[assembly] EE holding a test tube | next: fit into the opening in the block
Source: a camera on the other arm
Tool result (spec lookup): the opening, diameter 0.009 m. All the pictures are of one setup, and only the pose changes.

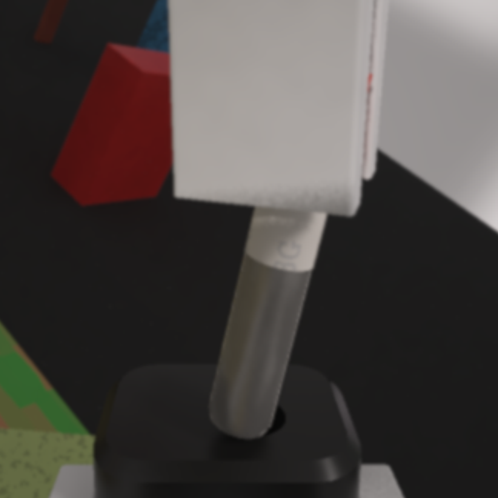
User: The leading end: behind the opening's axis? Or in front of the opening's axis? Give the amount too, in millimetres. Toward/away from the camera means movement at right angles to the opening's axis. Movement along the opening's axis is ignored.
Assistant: in front, 3.6 mm
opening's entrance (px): (251, 415)

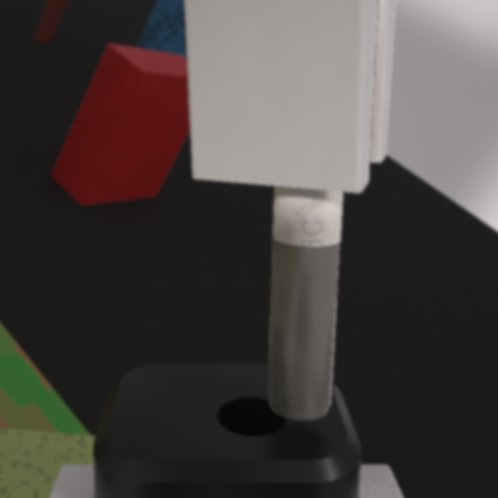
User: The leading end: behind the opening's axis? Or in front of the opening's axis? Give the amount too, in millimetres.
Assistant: in front, 1.2 mm
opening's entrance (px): (251, 415)

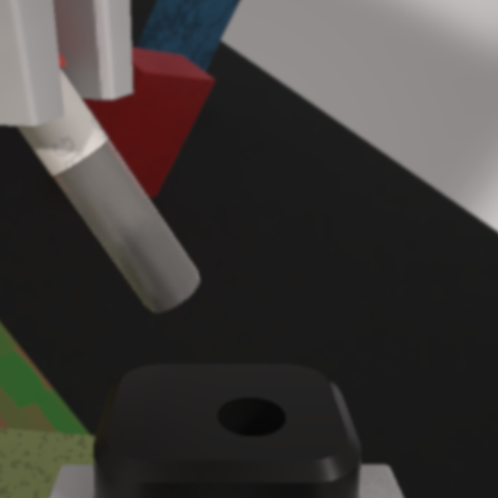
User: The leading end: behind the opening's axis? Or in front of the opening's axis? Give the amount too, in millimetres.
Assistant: behind, 3.4 mm
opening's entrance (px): (251, 415)

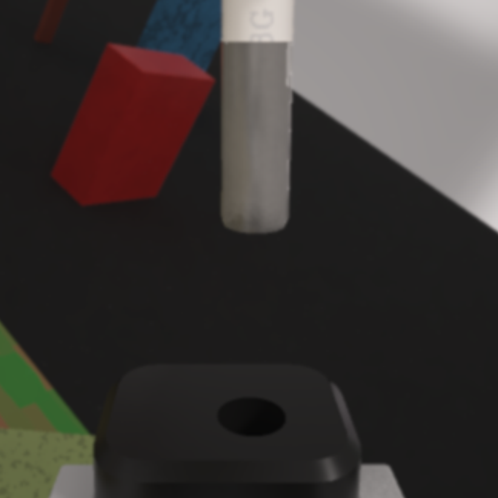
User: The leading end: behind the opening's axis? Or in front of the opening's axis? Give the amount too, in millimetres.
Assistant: 0.0 mm
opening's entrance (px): (251, 415)

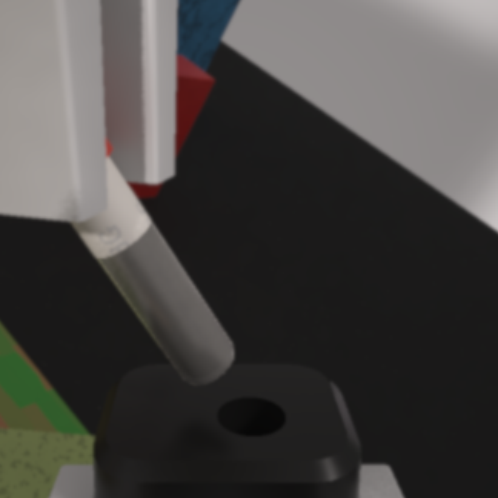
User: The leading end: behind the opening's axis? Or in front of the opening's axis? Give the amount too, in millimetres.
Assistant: behind, 3.1 mm
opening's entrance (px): (251, 415)

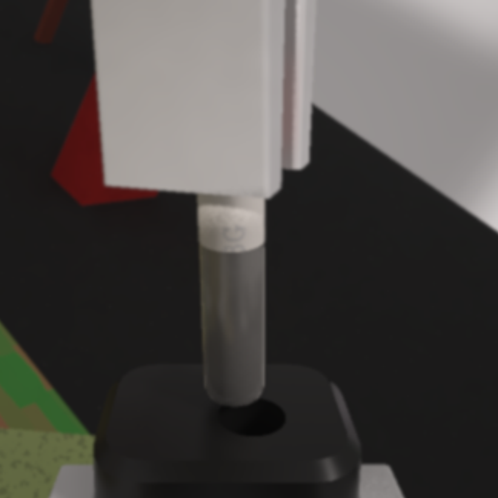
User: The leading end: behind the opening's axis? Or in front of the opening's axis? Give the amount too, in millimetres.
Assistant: behind, 3.0 mm
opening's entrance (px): (251, 415)

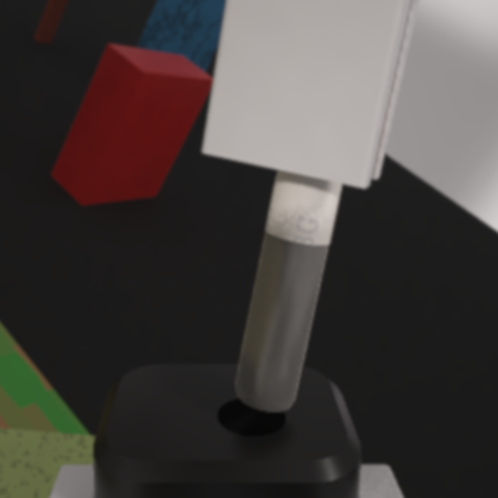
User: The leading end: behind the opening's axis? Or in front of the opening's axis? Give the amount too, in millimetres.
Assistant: behind, 0.4 mm
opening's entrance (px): (251, 415)

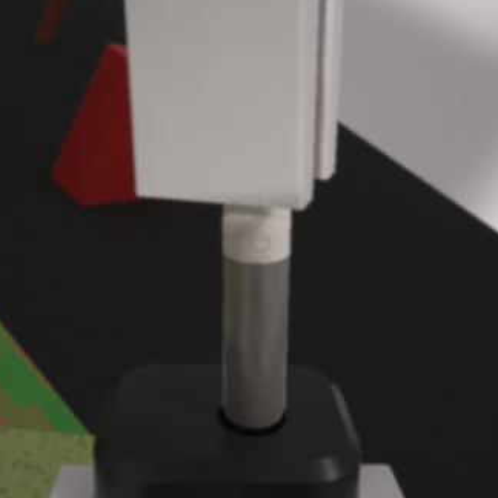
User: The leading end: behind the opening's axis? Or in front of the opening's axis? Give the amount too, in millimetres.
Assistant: in front, 0.1 mm
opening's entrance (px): (251, 415)
